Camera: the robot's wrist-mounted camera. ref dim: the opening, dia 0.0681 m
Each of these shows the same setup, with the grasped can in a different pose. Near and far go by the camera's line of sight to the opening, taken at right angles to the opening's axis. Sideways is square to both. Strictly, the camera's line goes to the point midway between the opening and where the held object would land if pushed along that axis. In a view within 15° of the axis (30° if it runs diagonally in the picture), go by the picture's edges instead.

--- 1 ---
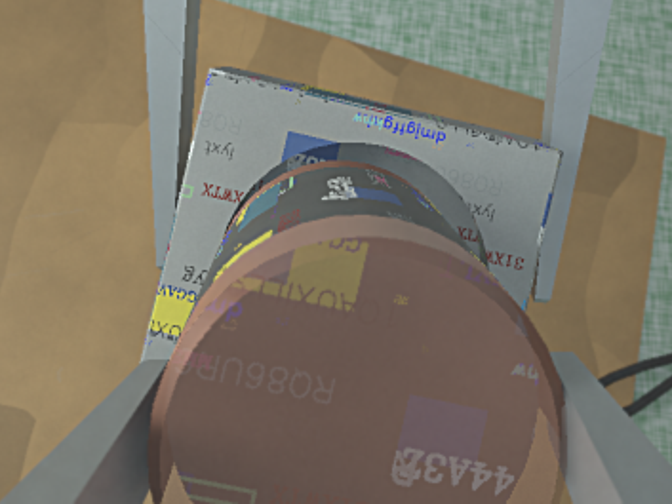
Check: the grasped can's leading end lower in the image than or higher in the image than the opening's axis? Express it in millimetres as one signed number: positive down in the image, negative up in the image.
-0.3
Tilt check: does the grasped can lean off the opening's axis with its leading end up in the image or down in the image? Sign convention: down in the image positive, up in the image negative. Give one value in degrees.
1

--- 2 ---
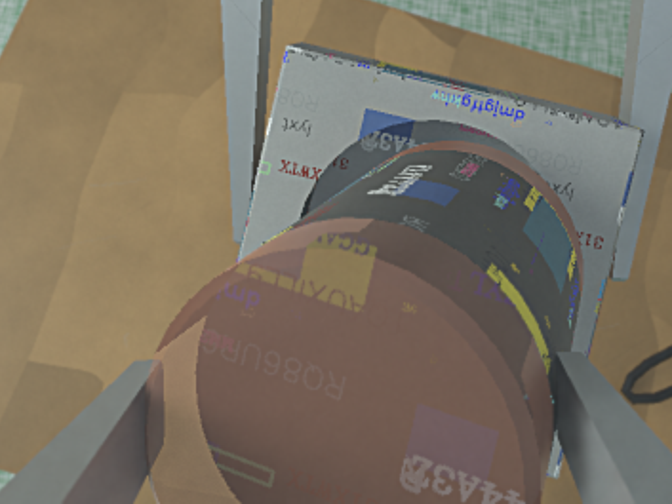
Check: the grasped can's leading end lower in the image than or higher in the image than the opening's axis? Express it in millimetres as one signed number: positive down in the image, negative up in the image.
-0.2
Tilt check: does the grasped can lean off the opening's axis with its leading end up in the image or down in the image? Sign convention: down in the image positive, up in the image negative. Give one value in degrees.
-2

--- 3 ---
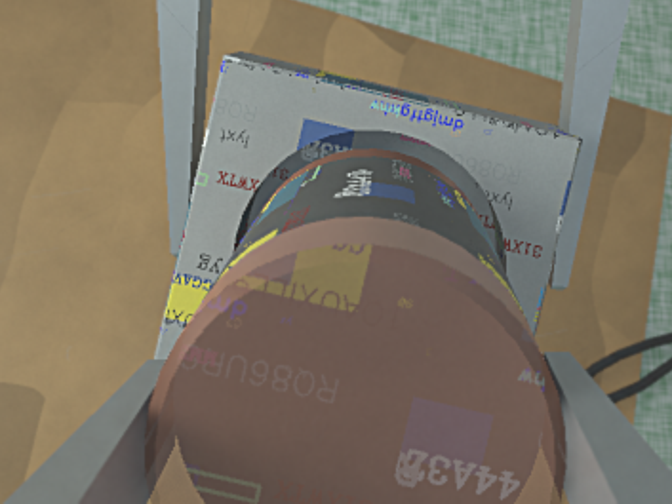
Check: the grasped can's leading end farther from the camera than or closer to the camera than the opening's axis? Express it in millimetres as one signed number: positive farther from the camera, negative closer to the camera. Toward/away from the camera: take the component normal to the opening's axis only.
0.0
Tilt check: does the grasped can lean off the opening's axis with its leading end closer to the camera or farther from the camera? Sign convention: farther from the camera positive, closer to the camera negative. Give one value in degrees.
0

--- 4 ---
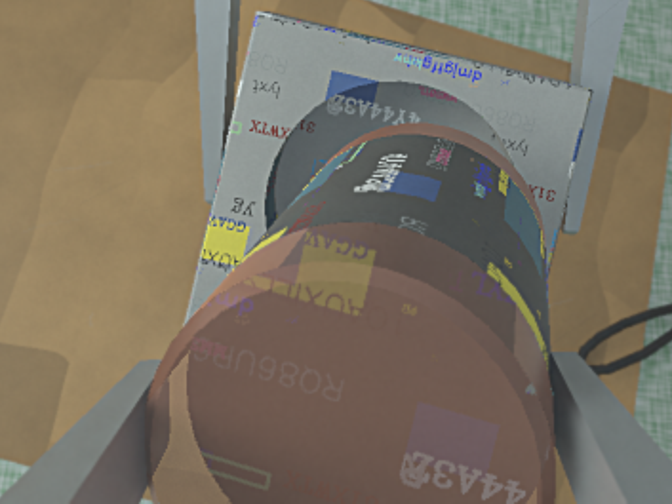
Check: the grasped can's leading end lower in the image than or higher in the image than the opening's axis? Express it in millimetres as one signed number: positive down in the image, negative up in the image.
4.0
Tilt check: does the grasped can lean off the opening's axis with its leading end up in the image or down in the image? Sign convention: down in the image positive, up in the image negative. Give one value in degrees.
-5

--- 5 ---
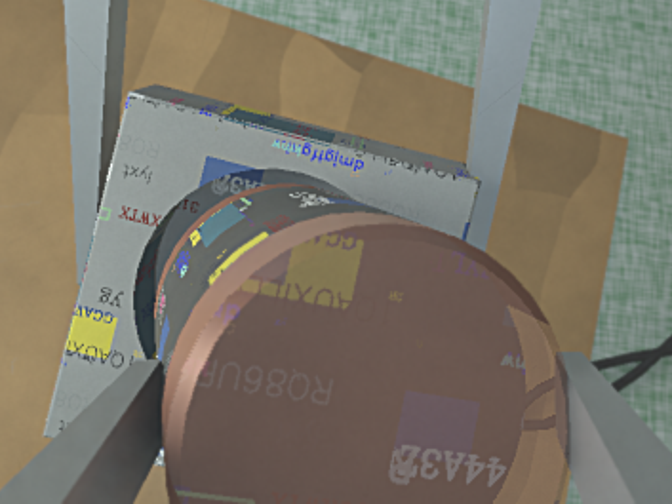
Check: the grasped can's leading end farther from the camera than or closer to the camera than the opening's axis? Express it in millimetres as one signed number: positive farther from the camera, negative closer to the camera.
-2.9
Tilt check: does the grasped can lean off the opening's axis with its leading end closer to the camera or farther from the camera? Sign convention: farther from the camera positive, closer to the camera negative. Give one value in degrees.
12

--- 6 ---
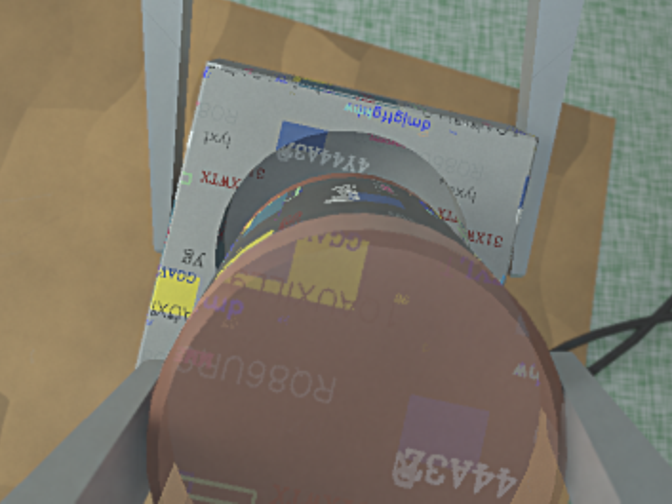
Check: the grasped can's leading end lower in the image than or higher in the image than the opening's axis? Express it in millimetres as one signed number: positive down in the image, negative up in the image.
4.0
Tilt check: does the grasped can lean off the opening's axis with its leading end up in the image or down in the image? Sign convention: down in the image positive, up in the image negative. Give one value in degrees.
4

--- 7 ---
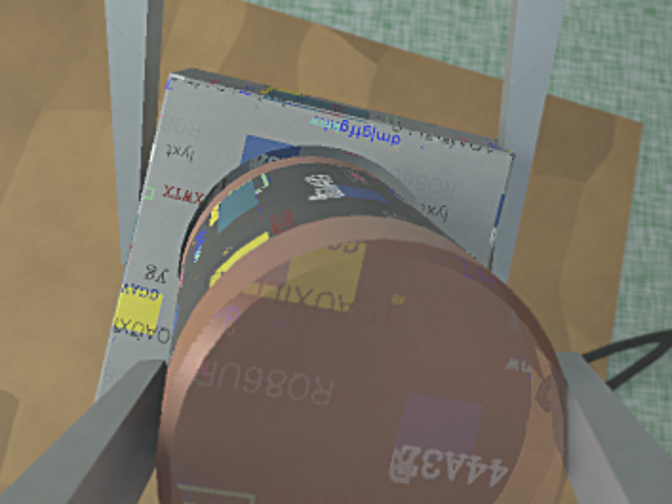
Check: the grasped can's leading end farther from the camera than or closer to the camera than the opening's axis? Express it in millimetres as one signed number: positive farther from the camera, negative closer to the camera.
-3.1
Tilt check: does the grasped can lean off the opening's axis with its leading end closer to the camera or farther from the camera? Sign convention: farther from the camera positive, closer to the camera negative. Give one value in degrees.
5

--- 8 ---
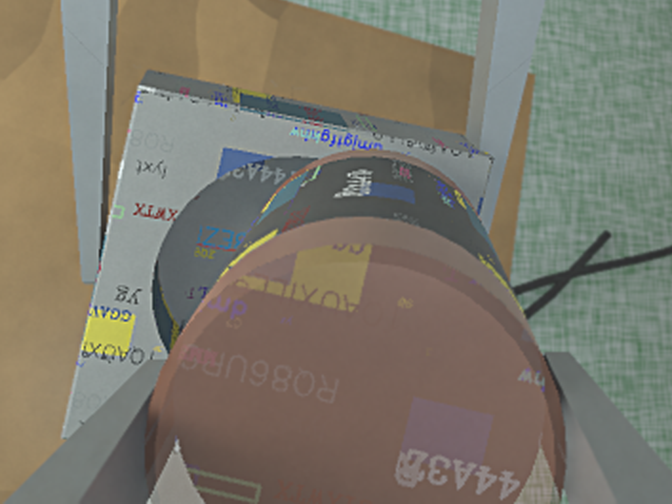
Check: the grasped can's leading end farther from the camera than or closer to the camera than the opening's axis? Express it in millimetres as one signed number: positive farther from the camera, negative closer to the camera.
-1.7
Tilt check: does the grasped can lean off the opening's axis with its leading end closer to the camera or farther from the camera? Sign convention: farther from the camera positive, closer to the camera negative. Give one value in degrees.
8
